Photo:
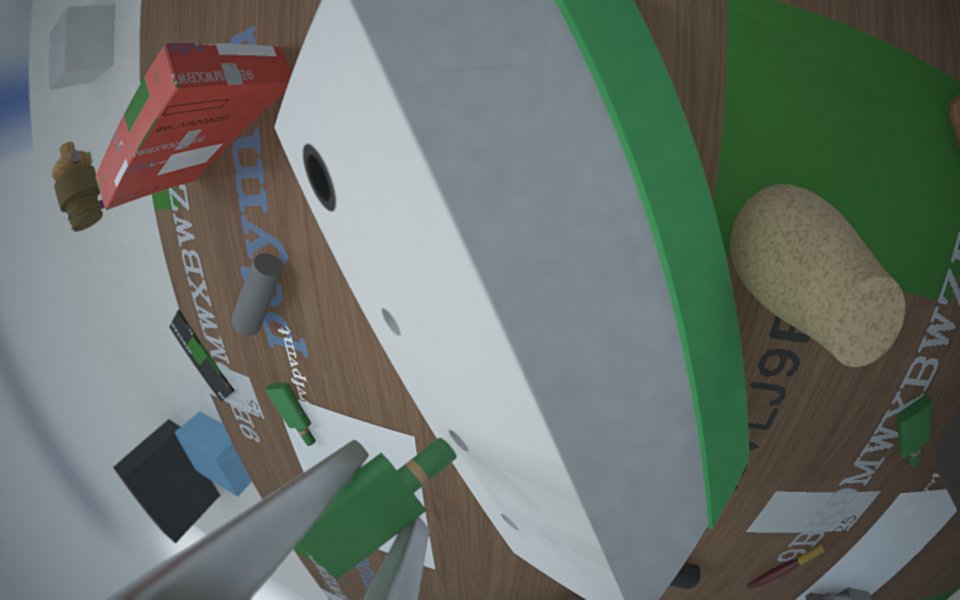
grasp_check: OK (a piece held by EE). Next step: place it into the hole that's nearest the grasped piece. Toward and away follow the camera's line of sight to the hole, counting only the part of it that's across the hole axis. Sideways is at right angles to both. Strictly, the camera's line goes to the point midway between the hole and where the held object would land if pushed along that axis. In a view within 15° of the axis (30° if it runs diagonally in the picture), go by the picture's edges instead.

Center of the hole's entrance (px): (458, 441)
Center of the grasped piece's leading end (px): (448, 447)
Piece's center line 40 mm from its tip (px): (319, 545)
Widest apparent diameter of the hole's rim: 28 px
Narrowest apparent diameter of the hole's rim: 7 px
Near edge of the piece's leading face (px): (450, 445)

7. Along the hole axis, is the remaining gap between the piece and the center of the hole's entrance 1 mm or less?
No
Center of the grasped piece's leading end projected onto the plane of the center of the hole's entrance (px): (458, 439)

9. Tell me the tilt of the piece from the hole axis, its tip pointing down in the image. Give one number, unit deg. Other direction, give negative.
0

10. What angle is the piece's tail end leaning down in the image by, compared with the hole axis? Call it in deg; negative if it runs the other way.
0
